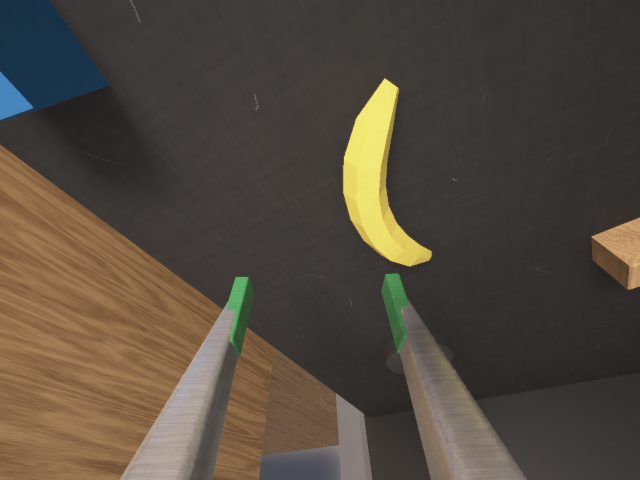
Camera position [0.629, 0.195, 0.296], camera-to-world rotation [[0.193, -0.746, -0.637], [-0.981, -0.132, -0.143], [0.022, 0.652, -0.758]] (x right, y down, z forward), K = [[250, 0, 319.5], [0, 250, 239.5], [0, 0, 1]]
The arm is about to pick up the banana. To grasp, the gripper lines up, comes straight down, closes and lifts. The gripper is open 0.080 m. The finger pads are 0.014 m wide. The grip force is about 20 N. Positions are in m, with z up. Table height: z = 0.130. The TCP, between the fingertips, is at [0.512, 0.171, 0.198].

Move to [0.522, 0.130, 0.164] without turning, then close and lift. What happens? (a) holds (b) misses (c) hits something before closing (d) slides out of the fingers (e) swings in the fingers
b

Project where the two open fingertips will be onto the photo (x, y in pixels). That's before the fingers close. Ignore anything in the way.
[320, 244] and [432, 242]

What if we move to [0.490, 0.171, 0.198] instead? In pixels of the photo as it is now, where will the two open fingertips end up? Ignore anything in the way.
[251, 305] and [371, 303]

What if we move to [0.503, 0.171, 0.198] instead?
[251, 293] and [378, 291]

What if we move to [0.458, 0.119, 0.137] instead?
[318, 276] and [401, 274]
